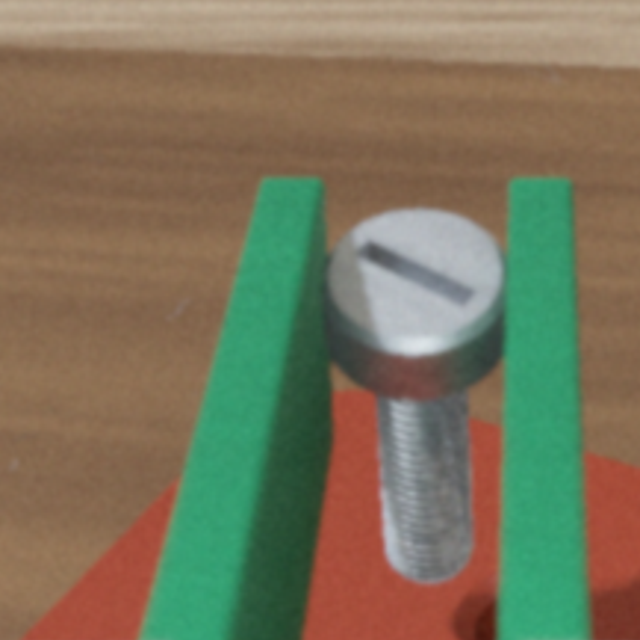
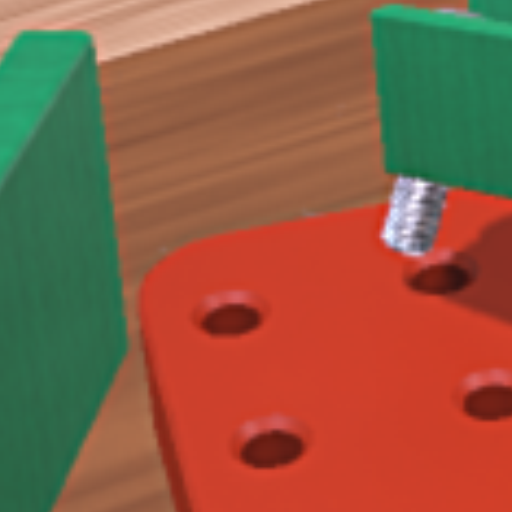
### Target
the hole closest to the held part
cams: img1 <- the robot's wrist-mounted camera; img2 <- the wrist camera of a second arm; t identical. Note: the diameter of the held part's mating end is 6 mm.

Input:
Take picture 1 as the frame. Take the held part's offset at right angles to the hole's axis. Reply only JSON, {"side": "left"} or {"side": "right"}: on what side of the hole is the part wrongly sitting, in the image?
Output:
{"side": "left"}

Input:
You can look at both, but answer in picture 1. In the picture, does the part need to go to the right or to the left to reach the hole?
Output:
It needs to go to the right.

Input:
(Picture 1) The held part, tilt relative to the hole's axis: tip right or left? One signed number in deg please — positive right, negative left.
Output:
-8

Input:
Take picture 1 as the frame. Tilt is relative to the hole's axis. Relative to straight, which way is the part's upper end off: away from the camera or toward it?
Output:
Its upper end is off toward the camera.

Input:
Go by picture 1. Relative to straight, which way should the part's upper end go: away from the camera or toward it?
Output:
Its upper end should go away from the camera.
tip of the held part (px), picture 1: (430, 549)
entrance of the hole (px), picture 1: (517, 612)
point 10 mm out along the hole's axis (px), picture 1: (488, 507)
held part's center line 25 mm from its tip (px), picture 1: (417, 306)
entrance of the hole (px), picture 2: (440, 271)
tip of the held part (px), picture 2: (408, 241)
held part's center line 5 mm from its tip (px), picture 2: (417, 205)
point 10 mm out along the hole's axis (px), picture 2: (435, 200)
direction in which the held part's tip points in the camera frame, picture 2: [-0.28, 0.84, 0.47]
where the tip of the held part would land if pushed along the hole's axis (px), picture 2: (412, 290)
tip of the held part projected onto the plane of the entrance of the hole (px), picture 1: (451, 622)
